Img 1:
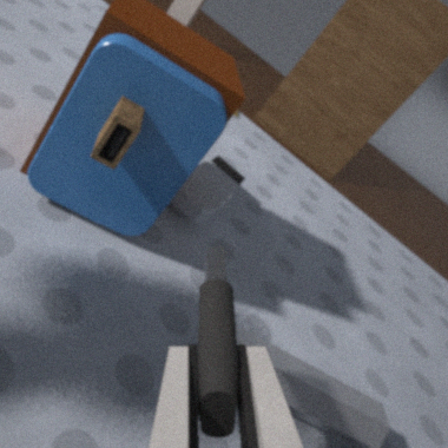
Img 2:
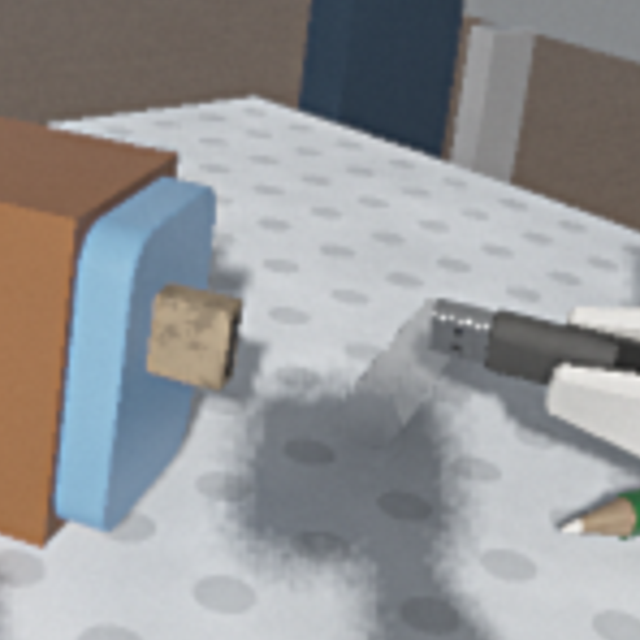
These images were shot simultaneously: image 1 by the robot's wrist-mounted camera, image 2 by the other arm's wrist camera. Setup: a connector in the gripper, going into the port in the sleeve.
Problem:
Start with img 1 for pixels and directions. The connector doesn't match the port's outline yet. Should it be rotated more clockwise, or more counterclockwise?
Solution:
It should be rotated more clockwise.
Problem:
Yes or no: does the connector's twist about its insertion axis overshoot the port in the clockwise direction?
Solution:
No
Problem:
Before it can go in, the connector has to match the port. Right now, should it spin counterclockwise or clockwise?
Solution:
clockwise
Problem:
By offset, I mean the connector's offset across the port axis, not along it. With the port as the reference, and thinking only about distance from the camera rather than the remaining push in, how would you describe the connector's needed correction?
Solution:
Closer to the camera
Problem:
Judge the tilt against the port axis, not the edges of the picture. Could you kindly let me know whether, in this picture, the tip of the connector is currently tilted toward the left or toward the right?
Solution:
The tip is tilted toward the right.
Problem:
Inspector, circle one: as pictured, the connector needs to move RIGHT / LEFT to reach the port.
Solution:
Left
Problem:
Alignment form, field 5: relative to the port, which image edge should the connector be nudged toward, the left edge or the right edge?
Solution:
Left edge
